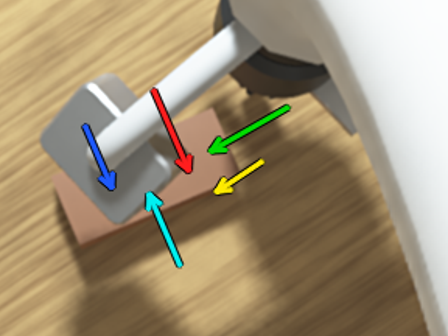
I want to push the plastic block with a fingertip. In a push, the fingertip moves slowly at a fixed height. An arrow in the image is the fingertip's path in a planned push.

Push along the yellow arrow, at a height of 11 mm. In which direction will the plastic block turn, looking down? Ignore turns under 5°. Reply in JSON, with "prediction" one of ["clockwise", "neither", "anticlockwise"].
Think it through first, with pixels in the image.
The push goes from [261, 161] to [217, 191].
In the image, it goes mostly left.
The center of mass is at [145, 180].
The push's line passes below the center of mass.
Pushing left, below the center of mass, turns it clockwise.
Answer: {"prediction": "clockwise"}
